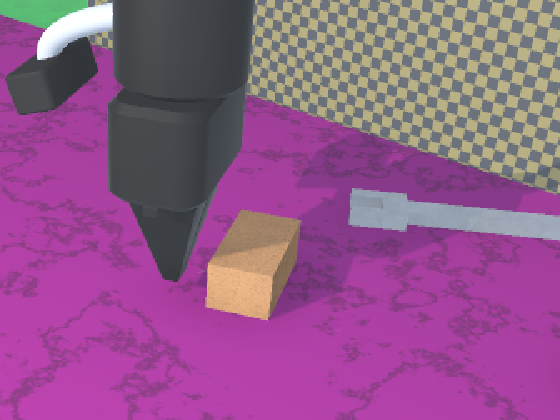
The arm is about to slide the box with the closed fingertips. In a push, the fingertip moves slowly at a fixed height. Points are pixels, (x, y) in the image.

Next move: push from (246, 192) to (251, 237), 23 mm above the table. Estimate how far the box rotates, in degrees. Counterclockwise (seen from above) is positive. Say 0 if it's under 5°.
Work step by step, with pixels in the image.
In the image, it goes mostly down.
The center of mass is at (254, 262). Projected to the push's height, it's at (255, 252).
The push's line passes through the center of mass.
Pushing down, through the center of mass, slides it with almost no turn.
Answer: 0
